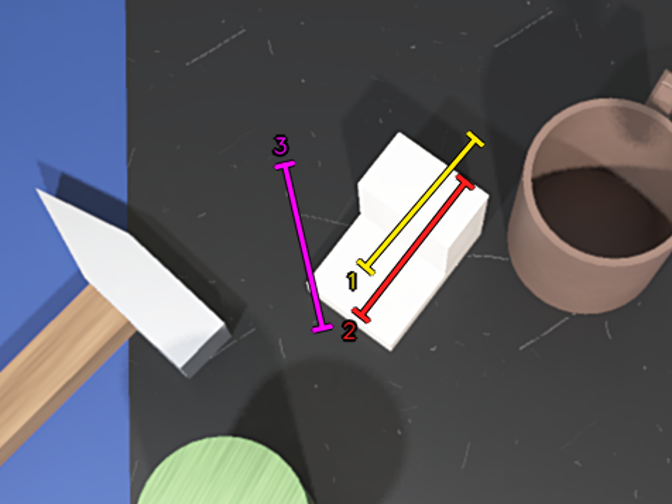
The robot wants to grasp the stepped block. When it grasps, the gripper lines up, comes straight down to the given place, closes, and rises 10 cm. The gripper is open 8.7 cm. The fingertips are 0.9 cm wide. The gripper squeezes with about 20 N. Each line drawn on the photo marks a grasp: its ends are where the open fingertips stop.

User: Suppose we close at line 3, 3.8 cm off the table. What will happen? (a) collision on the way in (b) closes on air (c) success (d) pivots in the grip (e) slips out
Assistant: b
